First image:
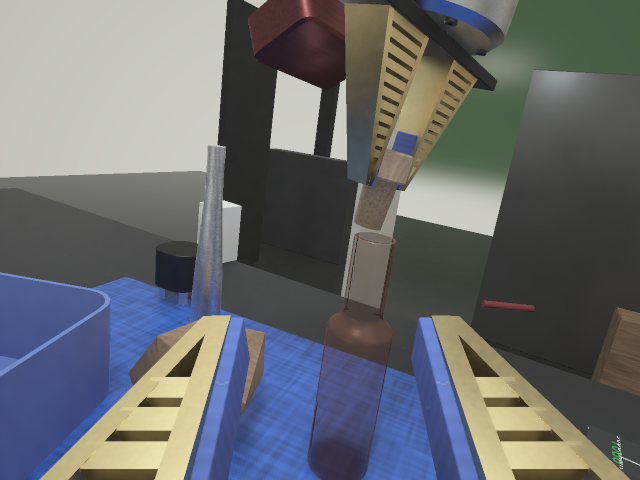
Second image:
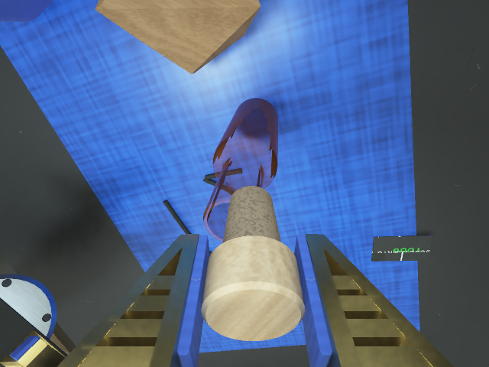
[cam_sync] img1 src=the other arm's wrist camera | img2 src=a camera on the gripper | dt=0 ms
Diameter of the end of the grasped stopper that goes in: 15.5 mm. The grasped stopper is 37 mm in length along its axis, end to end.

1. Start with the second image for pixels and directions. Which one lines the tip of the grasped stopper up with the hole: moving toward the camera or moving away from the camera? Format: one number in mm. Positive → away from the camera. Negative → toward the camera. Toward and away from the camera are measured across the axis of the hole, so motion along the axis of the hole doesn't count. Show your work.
The second image: tip at (251, 203), hole at (230, 222)
The first image: tip at (367, 225), hole at (375, 237)
Let g be the gap along the axis, d the offset away from the second image's camera, and s the offset to the right in the second image
s ≈ 5.3 mm
In the second image it looks -7.5 mm out along the axis: 0.62 g + 0.78 d - 0.03 s = -7.5
In the first image it looks 5.2 mm out along the axis: 0.97 g - 0.16 d + 0.18 s = 5.2
Solving: g = 2.5 mm, d = -11.4 mm
Answer: 11.4
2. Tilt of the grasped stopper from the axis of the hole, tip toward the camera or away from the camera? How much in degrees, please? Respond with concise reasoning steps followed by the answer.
If it were straight, the grasped stopper would be seen about 34° from end-on
It's seen about 40° from end-on
Its rear end leans 40 - 34 = 6° away from the camera, so its tip points toward the camera
Answer: toward, 6°
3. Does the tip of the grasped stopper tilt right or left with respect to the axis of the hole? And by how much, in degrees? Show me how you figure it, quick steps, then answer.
Tip at (251, 203)
30 mm back along its center line: (252, 287)
If it were straight, that would be at (239, 277)
The difference has a component of 15.7 px right
At about 4.44 px/mm, that's 15.7 / 4.44 = 3.5 mm
Its rear end leans asin(3.5 / 30) = 7° that way, so its tip points left
Answer: left, 7°
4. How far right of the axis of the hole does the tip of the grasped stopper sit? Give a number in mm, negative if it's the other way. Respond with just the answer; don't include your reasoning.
5.3
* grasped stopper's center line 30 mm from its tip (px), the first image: (386, 165)
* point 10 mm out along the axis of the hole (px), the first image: (379, 216)
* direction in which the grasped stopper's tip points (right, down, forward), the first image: [-0.28, 0.93, 0.23]
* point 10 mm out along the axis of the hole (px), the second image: (225, 242)
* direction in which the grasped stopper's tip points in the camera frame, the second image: [0.00, -0.57, 0.82]
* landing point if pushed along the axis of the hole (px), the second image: (251, 198)
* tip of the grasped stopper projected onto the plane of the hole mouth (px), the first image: (366, 230)
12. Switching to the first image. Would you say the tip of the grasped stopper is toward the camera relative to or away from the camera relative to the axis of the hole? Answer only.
away
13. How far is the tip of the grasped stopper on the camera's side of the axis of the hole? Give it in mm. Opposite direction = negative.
-11.6
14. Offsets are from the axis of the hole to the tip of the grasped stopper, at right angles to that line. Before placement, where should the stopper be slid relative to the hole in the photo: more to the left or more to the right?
It should be slid more to the right.
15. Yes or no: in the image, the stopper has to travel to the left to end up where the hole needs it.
No
